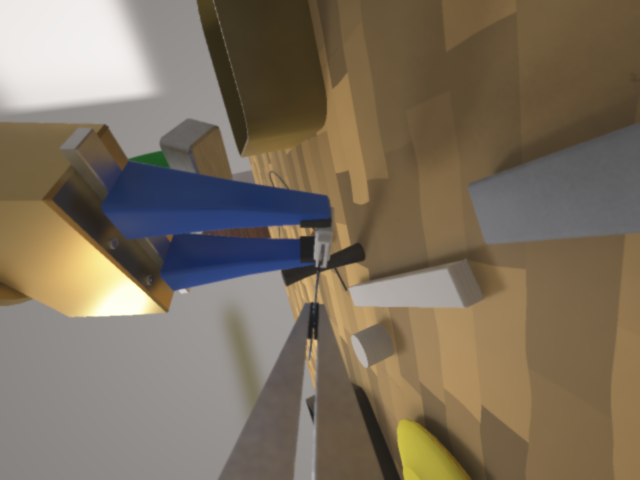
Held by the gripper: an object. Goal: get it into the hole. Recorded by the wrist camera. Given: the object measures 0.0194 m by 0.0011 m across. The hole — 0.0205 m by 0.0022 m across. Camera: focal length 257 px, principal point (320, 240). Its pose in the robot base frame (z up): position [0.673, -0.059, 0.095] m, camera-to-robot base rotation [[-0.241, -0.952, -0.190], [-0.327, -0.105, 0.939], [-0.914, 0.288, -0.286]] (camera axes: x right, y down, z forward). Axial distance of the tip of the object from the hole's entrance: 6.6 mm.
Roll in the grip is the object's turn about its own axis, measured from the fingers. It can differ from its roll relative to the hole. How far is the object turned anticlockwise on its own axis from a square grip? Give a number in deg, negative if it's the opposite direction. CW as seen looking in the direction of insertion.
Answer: -1
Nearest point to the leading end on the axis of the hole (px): (321, 266)
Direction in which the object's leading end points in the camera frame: [0.09, -0.82, 0.57]

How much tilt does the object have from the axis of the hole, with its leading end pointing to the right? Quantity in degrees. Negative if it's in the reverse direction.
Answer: 1
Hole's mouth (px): (322, 255)
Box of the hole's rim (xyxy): [319, 244, 325, 266]
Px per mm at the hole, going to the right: 1.9

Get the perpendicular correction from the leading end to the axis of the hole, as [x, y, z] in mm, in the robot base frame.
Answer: [-2.3, 1.4, -1.2]
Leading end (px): (319, 263)
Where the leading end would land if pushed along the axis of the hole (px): (320, 252)

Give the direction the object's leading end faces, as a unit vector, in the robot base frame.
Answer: [0.65, 0.59, -0.48]

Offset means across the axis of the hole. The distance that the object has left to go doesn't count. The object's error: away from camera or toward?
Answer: Toward the camera.

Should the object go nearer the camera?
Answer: No

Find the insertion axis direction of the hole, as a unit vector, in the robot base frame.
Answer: [0.62, 0.63, -0.47]
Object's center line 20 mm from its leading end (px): (315, 301)

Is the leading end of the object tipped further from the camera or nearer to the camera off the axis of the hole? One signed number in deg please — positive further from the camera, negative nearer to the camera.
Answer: -2

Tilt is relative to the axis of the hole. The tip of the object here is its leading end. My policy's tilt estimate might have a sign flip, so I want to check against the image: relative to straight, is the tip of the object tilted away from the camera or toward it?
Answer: The tip is tilted toward the camera.
